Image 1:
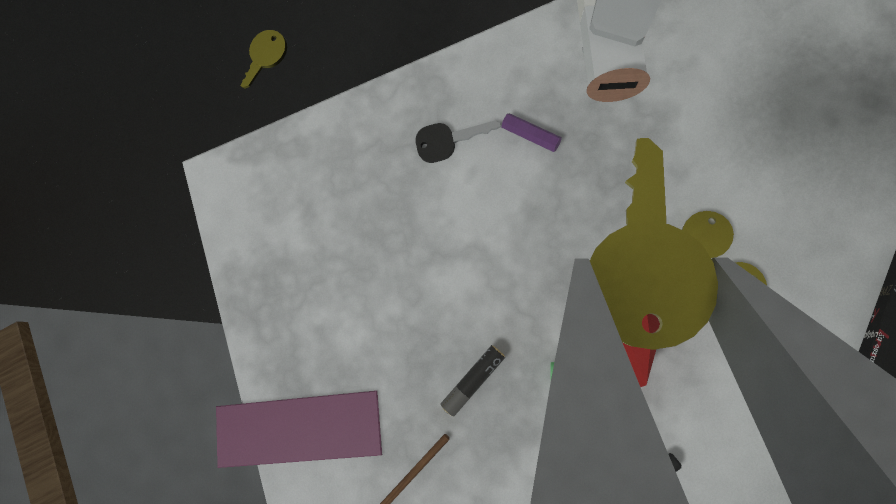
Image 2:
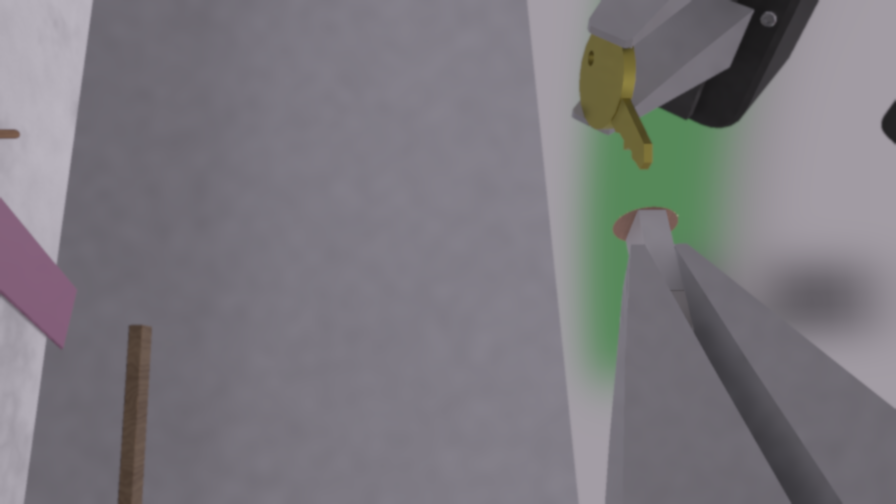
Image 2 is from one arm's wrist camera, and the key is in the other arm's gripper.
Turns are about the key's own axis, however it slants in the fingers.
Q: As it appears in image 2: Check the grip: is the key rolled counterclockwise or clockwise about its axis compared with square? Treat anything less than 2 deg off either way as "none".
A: clockwise
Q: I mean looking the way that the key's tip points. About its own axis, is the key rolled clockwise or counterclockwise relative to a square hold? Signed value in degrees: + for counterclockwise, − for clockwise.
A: 9
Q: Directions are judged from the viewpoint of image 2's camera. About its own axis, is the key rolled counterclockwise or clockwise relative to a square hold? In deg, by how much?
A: clockwise, 9 deg
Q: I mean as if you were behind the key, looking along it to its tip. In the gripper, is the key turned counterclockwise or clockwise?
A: counterclockwise
